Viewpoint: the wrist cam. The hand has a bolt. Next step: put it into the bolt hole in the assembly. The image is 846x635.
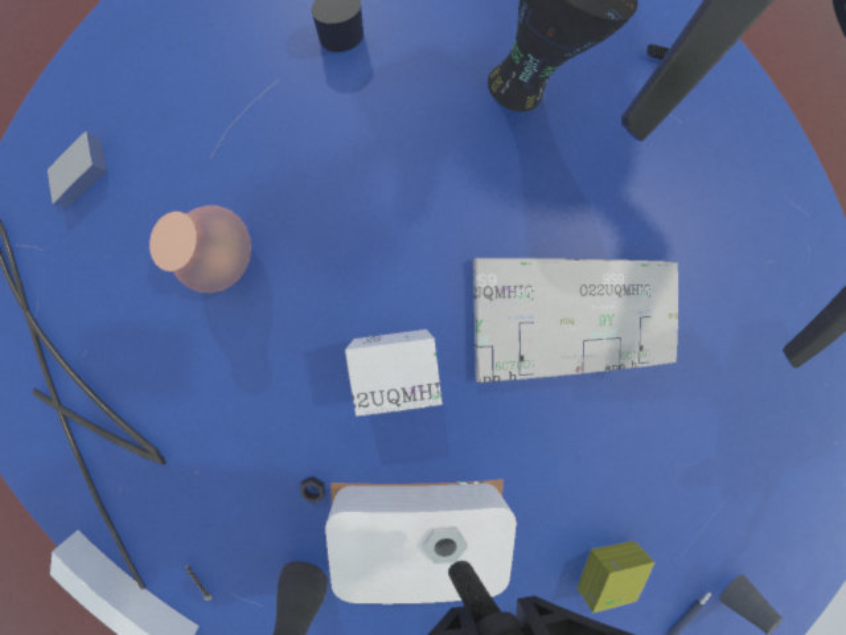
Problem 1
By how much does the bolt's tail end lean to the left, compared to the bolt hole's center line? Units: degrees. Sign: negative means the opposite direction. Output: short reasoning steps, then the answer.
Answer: Leading end at (459, 569)
30 mm back along its center line: (495, 630)
If it were straight, that would be at (479, 634)
The difference has a component of 16.8 px to the right
At about 4.09 px/mm, that's 16.8 / 4.09 = 4.1 mm
Its tail end leans asin(4.1 / 30) = 8° that way, so its leading end points to the left
Answer: -8
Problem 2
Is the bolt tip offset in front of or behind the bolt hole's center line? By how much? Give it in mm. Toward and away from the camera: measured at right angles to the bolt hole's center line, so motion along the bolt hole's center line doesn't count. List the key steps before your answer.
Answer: Leading end at (459, 569), bolt hole at (445, 547)
Gap along the axis ≈ 23.9 mm
Pushed straight in, it lands at (448, 532)
Its miss has a component of 13.6 px toward the viewer
Scale that way ≈ 2.14 px/mm
Offset = 13.6 / 2.14 = 6.4 mm
Answer: In front, 6.4 mm
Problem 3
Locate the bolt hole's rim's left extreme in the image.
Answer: (434, 550)
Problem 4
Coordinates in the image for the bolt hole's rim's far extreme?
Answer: (447, 556)
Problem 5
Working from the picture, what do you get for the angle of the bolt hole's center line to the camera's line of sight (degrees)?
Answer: 34°
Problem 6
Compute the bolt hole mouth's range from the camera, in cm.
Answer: 14.9 cm
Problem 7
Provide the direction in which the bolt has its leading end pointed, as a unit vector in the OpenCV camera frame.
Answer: [-0.22, 0.04, 0.98]
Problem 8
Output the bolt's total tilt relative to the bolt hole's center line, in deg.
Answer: 8°
